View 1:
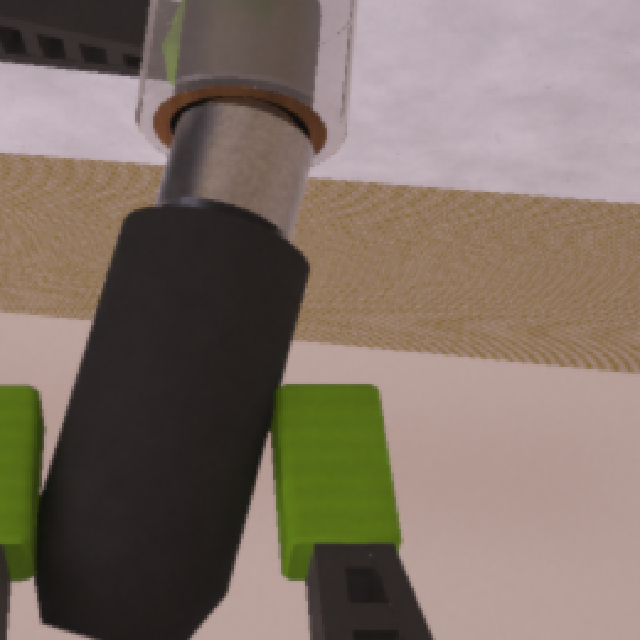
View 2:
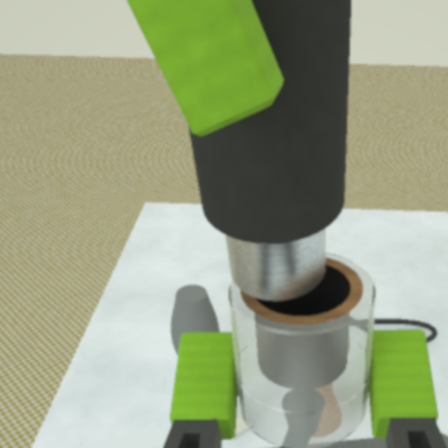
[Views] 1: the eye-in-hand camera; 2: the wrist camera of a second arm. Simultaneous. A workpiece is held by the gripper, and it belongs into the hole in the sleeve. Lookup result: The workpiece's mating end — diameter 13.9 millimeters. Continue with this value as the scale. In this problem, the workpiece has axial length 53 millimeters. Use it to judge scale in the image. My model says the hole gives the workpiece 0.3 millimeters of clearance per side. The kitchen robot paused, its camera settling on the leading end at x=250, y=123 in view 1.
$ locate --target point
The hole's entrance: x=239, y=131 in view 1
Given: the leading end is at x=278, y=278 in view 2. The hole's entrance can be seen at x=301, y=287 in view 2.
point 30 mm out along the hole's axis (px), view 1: x=207, y=411
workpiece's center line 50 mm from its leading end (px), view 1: x=114, y=611
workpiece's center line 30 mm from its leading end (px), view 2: x=265, y=79
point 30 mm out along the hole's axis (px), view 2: x=299, y=75
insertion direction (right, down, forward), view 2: [0.02, 0.78, 0.63]
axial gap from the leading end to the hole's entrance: 0.9 mm
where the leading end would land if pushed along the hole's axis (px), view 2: x=278, y=282
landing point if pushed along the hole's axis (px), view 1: x=250, y=115
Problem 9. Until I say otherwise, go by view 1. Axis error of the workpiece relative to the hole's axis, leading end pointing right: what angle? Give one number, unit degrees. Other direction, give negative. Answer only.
8
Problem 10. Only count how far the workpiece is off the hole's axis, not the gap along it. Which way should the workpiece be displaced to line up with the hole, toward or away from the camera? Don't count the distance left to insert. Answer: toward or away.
away
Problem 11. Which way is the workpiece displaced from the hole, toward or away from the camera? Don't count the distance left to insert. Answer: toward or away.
toward
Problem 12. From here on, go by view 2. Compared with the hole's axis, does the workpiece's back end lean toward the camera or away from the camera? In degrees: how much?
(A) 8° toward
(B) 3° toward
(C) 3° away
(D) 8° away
A
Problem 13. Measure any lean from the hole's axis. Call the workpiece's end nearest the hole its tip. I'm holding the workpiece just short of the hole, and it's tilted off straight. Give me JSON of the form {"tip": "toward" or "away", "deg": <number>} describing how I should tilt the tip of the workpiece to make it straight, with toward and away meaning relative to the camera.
{"tip": "toward", "deg": 8}
